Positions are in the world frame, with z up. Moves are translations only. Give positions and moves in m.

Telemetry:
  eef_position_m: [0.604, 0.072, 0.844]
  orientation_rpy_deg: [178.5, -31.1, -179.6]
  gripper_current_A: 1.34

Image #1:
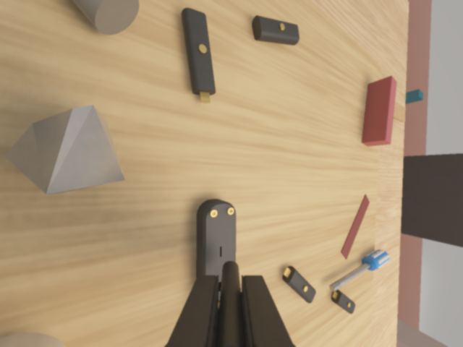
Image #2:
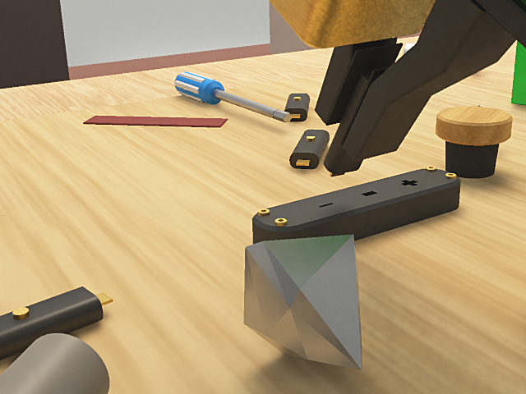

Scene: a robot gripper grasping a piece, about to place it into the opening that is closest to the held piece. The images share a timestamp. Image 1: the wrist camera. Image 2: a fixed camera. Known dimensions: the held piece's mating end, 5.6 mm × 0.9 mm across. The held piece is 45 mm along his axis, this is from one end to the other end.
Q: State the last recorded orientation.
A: [178.5, -31.1, -179.6]
